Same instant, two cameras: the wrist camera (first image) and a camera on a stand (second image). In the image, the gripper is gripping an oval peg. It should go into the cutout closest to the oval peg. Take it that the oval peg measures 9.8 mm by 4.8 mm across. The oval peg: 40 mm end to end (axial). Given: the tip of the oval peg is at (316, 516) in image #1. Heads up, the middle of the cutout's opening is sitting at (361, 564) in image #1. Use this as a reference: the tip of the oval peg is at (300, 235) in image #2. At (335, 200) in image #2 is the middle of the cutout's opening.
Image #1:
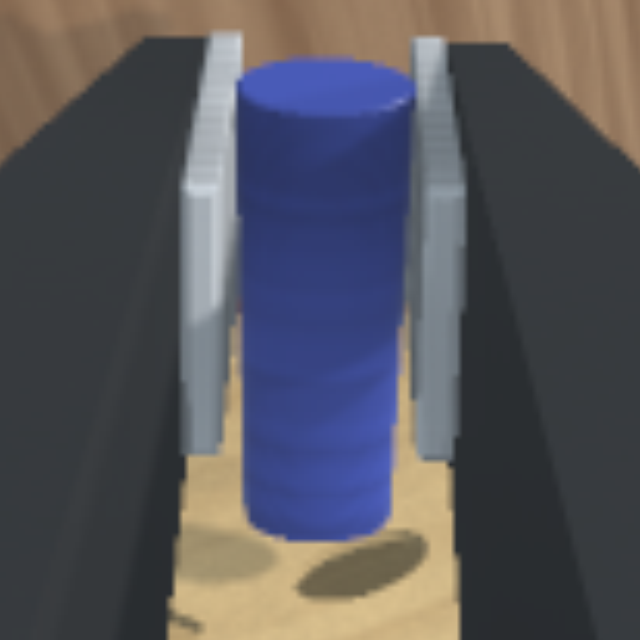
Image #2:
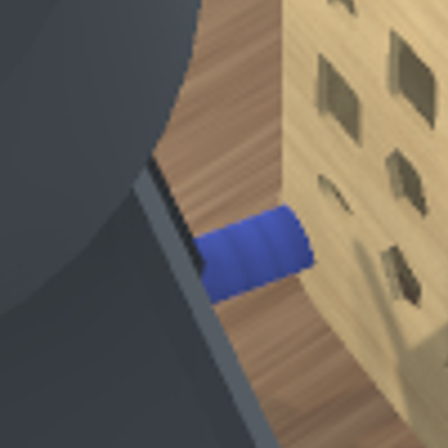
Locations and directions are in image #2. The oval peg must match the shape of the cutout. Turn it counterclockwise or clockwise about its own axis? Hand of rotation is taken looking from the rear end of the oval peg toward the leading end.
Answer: Counterclockwise
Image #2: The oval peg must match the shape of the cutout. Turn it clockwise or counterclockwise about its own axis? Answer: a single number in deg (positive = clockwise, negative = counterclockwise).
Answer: -26
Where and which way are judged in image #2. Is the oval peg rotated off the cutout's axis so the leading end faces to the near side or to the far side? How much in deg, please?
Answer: Far side, 1°
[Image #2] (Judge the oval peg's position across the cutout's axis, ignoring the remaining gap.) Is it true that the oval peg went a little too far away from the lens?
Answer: No
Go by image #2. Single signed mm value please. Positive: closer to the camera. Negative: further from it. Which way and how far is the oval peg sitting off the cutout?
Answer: 2
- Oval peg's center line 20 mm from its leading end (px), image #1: (320, 327)
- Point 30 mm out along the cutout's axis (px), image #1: (368, 282)
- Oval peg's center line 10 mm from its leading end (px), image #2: (237, 258)
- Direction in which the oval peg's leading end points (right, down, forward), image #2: [0.90, -0.35, 0.27]
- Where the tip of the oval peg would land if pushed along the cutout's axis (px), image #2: (347, 216)
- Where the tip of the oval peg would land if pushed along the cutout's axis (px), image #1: (317, 578)
